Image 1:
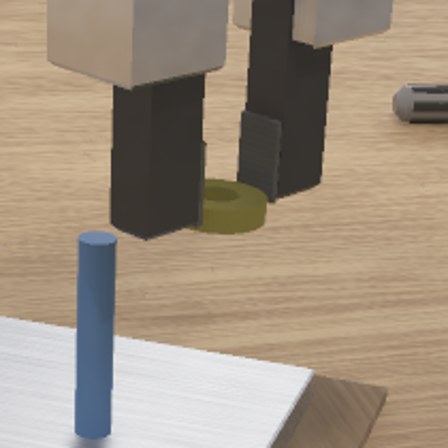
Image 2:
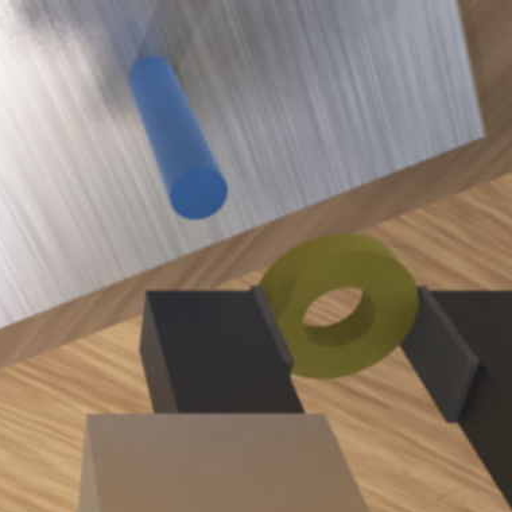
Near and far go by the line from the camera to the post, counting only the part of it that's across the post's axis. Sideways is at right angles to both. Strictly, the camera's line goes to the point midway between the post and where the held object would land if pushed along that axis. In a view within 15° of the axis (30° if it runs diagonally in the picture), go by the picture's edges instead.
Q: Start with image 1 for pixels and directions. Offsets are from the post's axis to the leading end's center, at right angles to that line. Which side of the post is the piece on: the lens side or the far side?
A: the far side
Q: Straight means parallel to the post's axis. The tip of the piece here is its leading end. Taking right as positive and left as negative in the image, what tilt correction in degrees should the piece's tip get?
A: 2°
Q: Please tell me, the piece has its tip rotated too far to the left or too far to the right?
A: Too far to the left.
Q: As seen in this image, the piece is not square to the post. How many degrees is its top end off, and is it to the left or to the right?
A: 2 degrees, to the right
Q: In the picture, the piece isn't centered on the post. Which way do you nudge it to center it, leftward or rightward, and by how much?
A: Leftward, 22.3 mm
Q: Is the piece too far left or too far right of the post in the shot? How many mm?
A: Right, 22.3 mm
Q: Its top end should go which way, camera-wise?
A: Toward the camera.
